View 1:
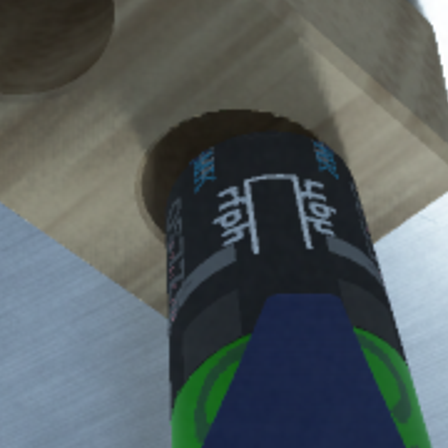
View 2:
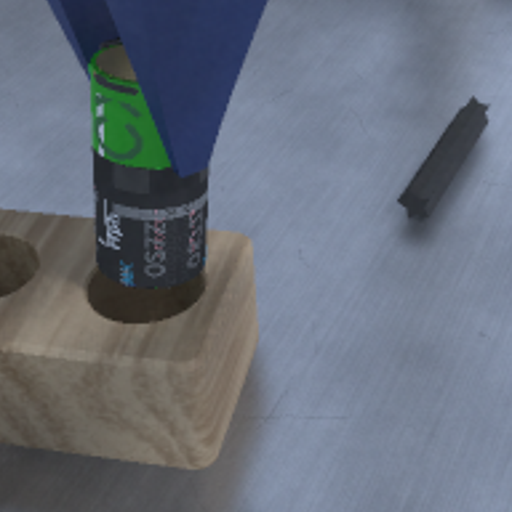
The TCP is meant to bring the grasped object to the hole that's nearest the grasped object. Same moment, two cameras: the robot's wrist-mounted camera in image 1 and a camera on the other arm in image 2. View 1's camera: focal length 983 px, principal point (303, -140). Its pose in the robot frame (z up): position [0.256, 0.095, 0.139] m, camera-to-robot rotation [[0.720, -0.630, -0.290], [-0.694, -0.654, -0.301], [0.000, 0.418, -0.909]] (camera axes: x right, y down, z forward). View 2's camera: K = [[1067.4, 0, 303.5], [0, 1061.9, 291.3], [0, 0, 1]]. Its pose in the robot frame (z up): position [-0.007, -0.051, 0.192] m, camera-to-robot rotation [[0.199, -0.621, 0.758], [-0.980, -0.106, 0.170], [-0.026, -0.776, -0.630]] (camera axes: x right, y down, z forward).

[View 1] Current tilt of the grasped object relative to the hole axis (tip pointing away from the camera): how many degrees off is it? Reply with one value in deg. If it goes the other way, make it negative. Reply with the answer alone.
3
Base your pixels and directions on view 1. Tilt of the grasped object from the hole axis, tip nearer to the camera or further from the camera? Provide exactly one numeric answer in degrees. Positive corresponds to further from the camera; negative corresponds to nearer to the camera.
3
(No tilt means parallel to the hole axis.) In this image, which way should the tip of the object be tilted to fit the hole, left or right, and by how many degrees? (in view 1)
Right, 8 degrees
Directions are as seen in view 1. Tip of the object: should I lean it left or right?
Right.
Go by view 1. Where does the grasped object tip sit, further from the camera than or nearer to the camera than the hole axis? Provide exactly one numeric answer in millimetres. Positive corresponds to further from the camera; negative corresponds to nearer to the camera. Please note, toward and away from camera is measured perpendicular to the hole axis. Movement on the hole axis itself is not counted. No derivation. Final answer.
-1.9
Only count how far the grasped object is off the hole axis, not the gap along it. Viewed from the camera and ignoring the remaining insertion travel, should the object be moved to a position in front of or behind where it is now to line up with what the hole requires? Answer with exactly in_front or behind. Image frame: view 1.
behind
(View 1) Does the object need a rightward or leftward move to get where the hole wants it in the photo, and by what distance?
Leftward, 3.1 mm
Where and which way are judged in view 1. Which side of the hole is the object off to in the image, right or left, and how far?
Right, 3.1 mm
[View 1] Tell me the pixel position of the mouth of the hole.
(240, 193)
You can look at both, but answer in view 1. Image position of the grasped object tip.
(262, 208)
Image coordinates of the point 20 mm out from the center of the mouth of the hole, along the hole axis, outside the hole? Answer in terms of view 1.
(231, 313)
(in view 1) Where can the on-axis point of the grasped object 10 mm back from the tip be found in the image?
(271, 264)
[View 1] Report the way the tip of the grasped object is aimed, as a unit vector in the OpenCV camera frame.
[-0.15, -0.38, 0.91]
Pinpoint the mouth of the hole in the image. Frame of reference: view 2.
(145, 283)
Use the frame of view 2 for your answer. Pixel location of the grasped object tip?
(151, 260)
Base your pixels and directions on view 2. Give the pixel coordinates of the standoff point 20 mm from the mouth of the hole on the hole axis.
(134, 215)
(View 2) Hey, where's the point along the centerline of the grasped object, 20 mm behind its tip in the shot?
(151, 186)
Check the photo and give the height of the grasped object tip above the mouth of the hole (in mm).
4.5
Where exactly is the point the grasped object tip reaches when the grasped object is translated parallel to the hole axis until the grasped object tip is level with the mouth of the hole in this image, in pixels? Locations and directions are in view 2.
(153, 275)
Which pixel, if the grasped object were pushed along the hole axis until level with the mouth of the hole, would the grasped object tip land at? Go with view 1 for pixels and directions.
(263, 184)
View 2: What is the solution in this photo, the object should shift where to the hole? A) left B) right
A
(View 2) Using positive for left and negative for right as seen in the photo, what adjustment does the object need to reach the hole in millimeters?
+2.3 mm
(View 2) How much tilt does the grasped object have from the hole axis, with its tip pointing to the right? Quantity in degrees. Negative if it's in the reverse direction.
-7
